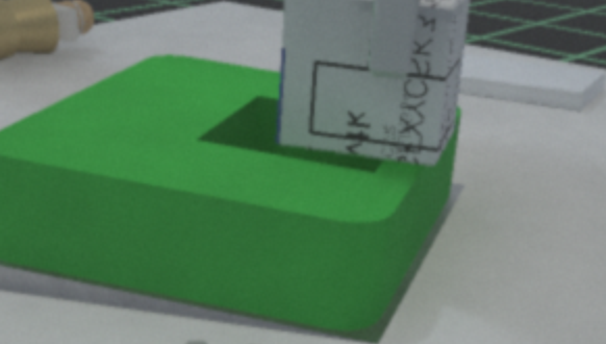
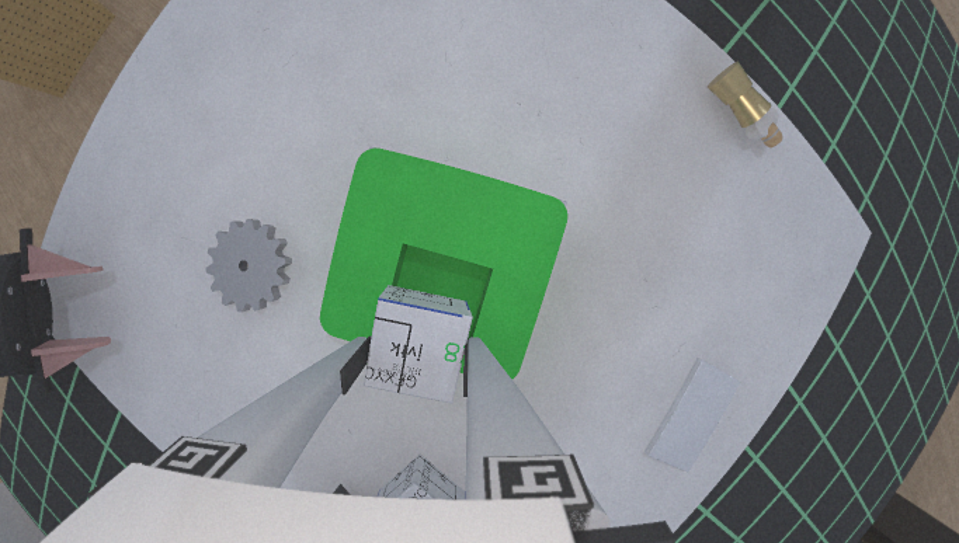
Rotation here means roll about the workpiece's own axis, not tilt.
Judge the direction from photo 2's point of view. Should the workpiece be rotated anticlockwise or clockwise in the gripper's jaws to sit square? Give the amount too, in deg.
anticlockwise, 13°
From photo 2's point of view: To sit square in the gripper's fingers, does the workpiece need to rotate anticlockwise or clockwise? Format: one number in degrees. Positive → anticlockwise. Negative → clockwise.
13
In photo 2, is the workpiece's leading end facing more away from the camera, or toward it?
away
